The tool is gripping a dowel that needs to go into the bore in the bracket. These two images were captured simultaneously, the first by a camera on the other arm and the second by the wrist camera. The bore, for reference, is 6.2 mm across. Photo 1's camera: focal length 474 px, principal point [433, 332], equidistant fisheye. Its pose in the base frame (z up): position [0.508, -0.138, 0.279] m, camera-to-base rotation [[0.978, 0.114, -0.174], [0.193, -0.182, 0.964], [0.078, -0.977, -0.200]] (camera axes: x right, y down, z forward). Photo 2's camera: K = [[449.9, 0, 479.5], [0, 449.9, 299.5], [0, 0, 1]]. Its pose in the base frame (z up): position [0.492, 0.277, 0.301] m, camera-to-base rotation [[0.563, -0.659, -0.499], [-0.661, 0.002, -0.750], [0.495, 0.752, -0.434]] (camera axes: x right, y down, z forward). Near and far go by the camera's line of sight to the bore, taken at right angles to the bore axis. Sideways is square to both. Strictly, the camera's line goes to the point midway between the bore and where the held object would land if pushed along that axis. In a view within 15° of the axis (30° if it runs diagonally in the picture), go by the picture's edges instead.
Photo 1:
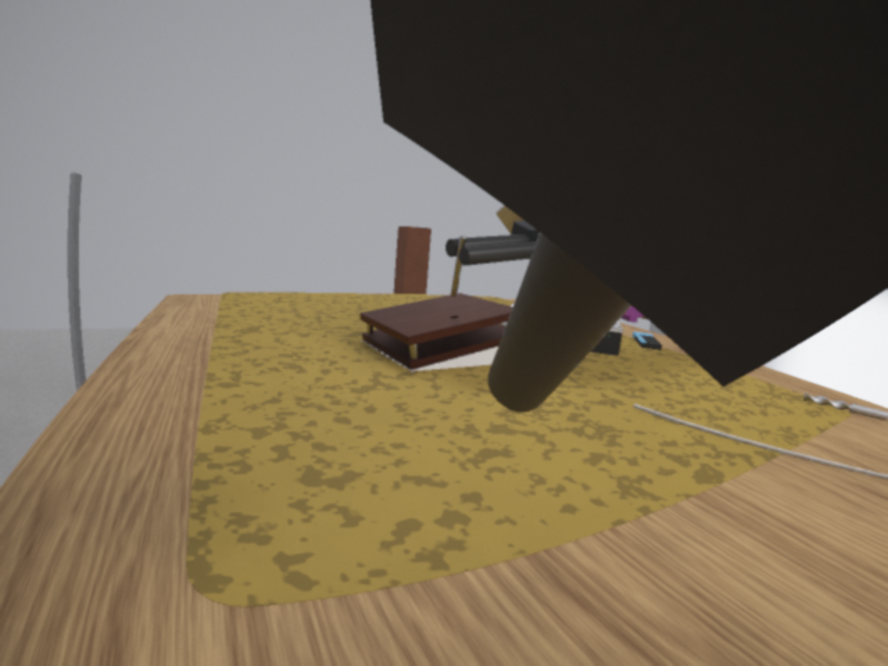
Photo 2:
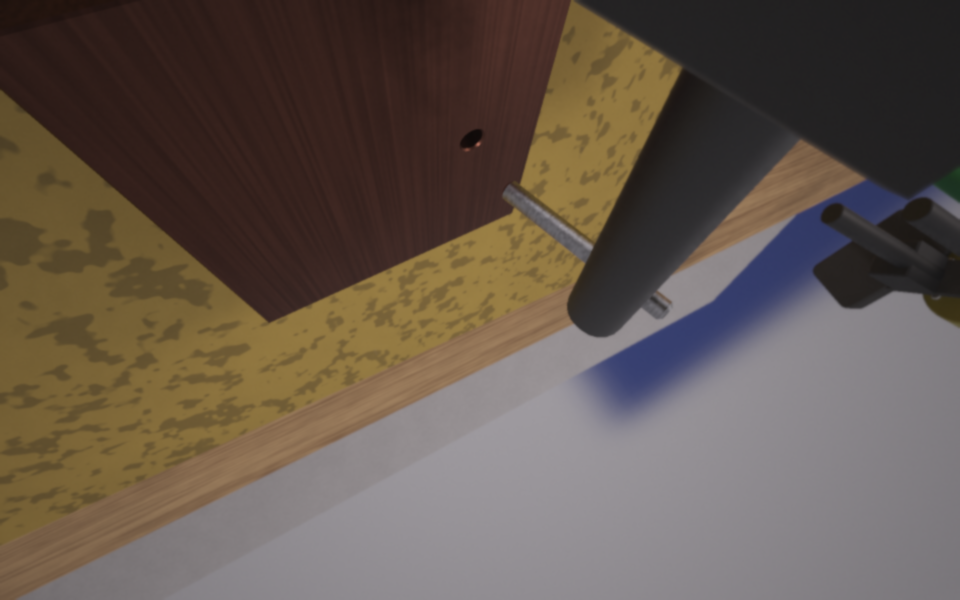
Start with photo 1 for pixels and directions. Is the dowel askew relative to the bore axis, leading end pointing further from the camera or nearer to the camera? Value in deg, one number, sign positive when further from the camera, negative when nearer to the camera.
12.8
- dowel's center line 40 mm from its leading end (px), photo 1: [462, 243]
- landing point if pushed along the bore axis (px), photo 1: [454, 317]
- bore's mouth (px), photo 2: [472, 140]
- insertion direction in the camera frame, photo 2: [-0.49, -0.83, 0.27]
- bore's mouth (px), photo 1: [454, 317]
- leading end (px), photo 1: [453, 296]
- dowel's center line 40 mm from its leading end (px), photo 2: [646, 297]
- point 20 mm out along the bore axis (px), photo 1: [452, 289]
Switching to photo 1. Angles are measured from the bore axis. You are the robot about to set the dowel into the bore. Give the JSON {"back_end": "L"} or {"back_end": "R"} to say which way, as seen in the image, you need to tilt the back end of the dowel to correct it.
{"back_end": "L"}
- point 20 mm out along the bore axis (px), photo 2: [514, 203]
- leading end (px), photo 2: [506, 187]
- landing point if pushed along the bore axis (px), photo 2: [474, 139]
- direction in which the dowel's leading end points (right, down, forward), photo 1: [-0.13, 0.86, 0.49]
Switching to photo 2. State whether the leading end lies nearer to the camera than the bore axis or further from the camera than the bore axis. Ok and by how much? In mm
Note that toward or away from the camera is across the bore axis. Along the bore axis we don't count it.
further, 0.3 mm
